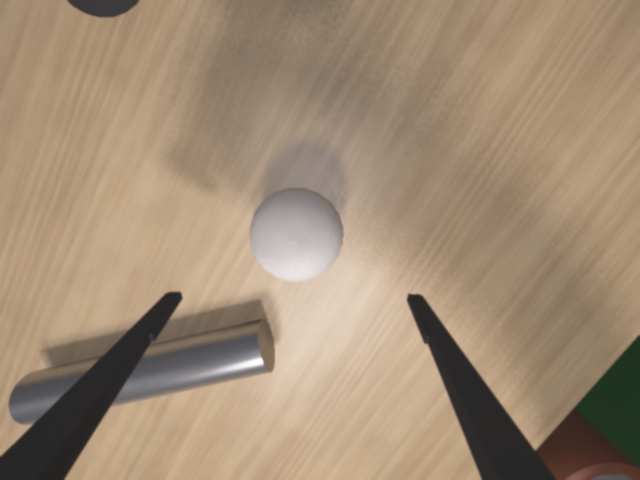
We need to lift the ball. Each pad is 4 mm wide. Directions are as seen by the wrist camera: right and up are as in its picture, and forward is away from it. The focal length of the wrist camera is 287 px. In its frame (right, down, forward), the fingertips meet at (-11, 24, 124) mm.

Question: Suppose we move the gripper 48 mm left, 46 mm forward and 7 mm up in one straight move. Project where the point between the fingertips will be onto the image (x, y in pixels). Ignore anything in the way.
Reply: (220, 268)

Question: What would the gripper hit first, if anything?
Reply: The ball
